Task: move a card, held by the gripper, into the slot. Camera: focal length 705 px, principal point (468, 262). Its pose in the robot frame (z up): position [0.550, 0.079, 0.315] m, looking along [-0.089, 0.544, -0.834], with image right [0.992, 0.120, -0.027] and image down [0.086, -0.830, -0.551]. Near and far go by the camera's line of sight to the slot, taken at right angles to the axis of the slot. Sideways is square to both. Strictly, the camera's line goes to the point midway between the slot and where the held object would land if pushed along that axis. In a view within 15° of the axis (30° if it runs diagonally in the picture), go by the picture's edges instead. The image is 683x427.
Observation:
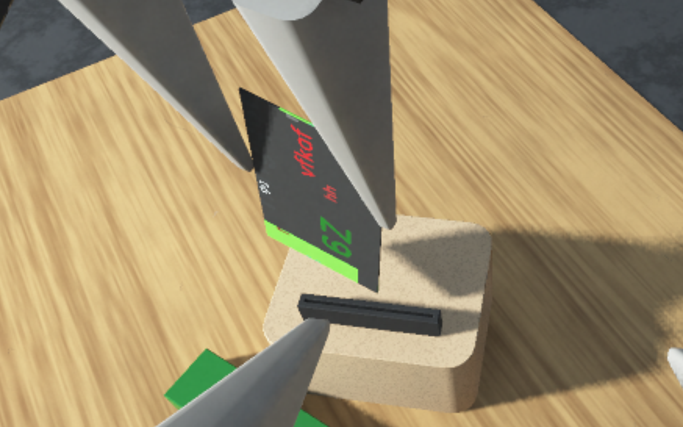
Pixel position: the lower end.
(322, 263)
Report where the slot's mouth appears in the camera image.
(368, 307)
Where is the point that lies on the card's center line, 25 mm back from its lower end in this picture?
(319, 230)
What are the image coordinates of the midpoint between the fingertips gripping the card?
(315, 194)
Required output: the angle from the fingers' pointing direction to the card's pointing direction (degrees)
14
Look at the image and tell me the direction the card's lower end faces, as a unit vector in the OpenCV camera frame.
[-0.13, 0.51, 0.85]
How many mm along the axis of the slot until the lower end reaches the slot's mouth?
7.9 mm
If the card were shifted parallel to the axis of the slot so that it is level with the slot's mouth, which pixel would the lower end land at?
(326, 273)
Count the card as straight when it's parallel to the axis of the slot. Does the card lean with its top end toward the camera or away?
toward
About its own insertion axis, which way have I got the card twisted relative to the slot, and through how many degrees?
Clockwise, through 18 degrees.
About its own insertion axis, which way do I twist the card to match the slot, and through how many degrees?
Counterclockwise, through 18 degrees.
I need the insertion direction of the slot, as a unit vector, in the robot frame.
[0.00, 0.00, -1.00]
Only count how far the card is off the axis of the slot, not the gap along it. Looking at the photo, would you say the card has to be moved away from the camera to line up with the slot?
No
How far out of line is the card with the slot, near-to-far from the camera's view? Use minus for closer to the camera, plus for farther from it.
+22.8 mm
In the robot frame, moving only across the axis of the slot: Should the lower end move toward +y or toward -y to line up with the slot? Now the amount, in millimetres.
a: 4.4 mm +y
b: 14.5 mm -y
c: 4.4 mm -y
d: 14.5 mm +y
b
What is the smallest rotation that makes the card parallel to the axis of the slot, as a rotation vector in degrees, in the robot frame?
[-1, -9, 0]
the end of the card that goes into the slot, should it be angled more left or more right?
right
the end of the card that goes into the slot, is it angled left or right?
left
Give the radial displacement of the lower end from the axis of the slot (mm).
25.9
